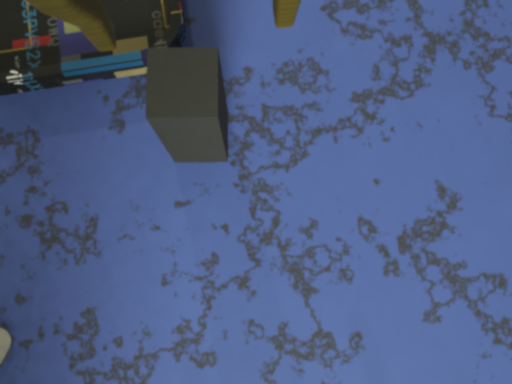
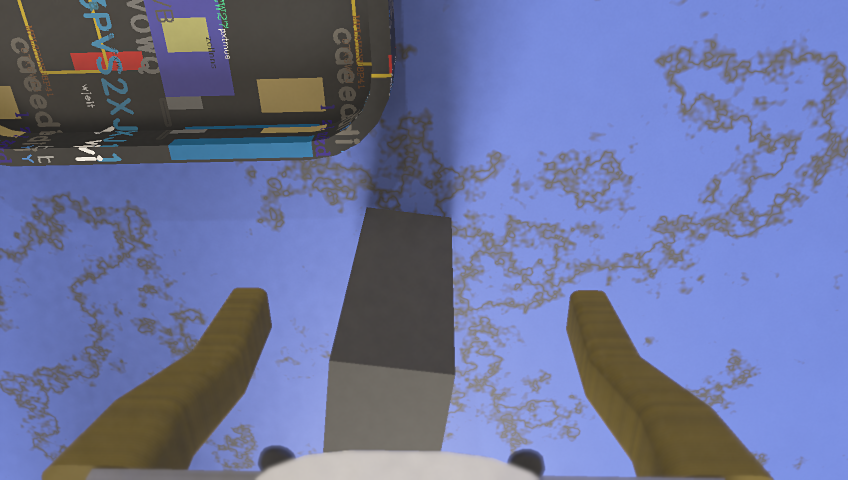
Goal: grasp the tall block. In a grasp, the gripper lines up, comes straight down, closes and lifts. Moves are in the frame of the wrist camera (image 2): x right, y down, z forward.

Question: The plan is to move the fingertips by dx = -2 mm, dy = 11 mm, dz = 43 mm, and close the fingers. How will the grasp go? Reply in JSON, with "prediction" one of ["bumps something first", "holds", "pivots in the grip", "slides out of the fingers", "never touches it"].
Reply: {"prediction": "holds"}
